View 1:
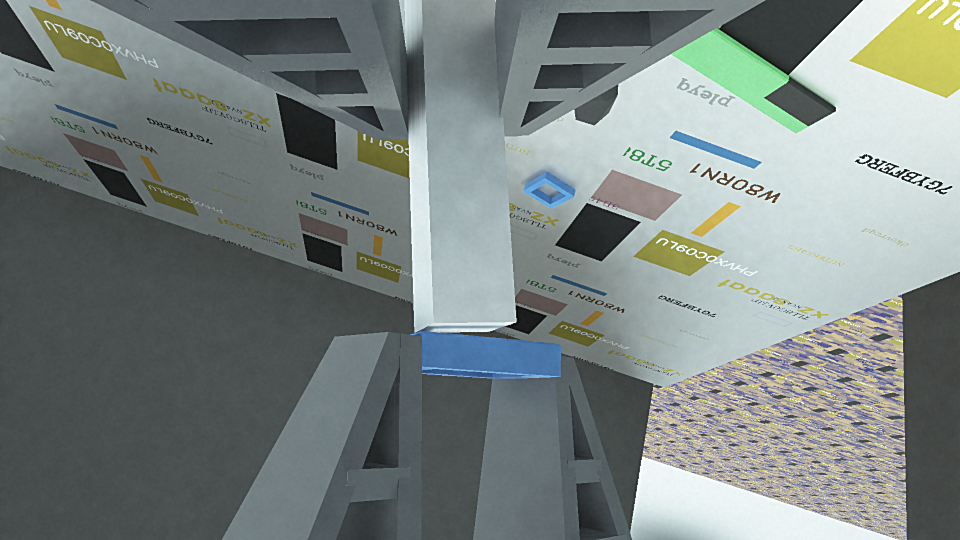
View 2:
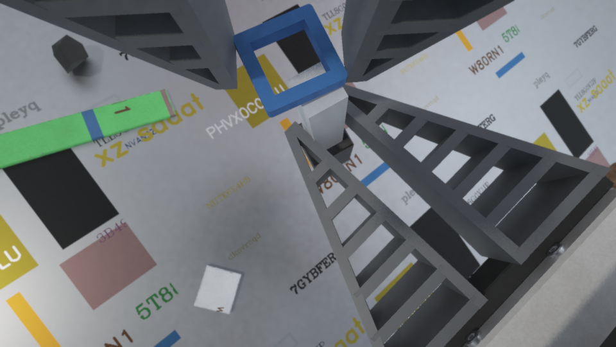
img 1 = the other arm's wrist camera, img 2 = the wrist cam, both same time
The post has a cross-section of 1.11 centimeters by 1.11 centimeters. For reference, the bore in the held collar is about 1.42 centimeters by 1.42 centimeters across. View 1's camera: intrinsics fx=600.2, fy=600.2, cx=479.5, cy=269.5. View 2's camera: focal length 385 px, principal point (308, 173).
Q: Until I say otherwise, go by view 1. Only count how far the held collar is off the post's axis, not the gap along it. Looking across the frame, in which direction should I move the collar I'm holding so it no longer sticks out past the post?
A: To the left.

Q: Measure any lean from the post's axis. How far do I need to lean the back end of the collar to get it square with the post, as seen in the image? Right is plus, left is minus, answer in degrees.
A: 6°

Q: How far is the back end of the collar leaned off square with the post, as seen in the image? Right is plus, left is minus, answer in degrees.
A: -6°

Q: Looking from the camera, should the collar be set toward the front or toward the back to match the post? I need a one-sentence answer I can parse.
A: It should be set toward the front.

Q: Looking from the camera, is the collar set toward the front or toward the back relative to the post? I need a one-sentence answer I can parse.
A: It is set toward the back.
